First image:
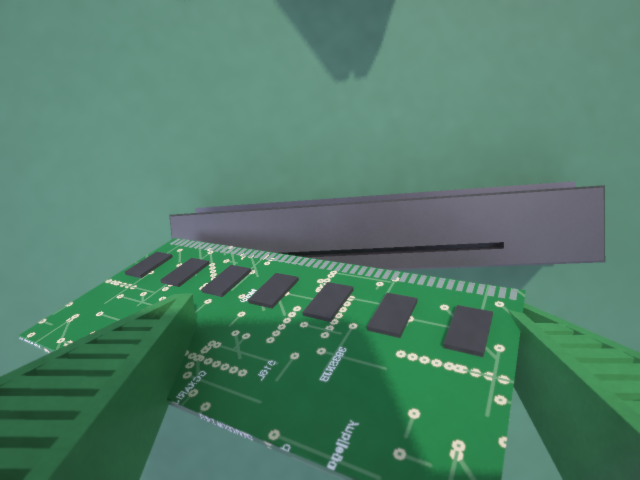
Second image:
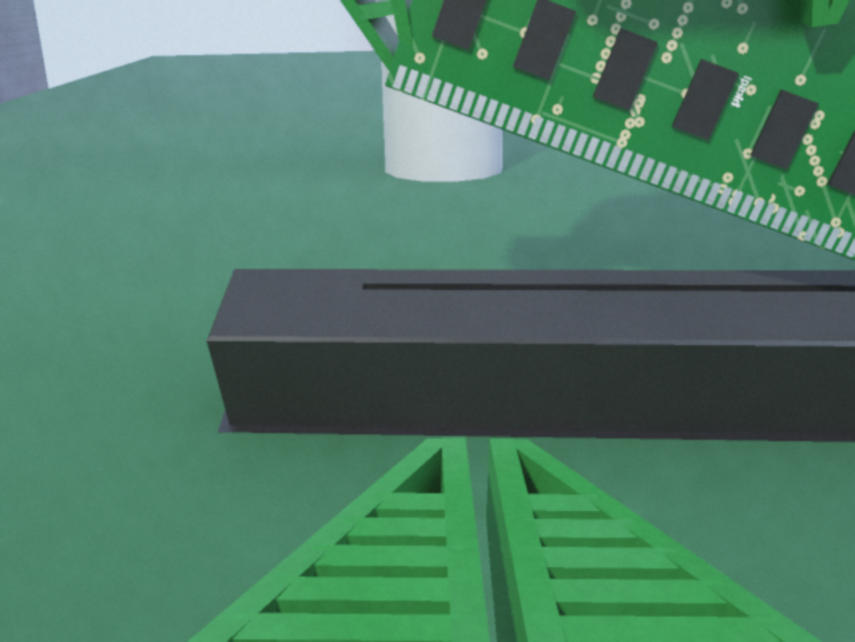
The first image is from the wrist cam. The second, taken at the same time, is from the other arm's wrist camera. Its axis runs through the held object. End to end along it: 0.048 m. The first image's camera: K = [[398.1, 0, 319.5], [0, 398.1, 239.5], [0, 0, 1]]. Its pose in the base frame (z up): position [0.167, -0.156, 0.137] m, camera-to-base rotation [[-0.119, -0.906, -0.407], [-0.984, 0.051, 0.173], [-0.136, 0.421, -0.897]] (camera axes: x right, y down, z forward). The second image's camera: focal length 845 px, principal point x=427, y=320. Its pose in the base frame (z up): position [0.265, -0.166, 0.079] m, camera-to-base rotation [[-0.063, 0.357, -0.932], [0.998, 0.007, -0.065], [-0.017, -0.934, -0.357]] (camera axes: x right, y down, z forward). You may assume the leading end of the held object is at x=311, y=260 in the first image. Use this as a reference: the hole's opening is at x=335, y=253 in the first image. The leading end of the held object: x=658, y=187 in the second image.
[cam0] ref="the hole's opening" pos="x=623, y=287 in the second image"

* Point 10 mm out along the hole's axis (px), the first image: x=330, y=257

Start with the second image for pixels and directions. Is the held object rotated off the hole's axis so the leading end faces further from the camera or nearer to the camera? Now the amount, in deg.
26° nearer

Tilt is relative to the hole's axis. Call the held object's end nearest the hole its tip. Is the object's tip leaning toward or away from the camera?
It's leaning toward the camera.

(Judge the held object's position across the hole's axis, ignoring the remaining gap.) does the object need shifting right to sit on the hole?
no

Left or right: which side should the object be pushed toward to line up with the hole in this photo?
left

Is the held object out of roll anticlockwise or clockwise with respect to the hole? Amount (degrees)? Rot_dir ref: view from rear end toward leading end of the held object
4° clockwise

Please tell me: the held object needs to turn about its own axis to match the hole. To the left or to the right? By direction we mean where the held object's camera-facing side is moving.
Right

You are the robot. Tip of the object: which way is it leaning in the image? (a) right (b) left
b
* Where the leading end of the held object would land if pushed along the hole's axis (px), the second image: x=641, y=291
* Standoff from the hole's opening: 22.5 mm
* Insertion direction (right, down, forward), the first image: [0.17, -0.10, 0.98]
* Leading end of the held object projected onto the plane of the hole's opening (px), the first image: x=324, y=249

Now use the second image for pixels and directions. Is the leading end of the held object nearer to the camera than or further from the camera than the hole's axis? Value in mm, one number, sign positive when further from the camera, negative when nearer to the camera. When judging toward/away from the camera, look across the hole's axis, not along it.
-0.5
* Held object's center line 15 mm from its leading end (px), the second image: x=696, y=101
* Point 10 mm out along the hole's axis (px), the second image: x=629, y=243

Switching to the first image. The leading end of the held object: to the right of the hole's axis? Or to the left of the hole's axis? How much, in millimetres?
3.3 mm left
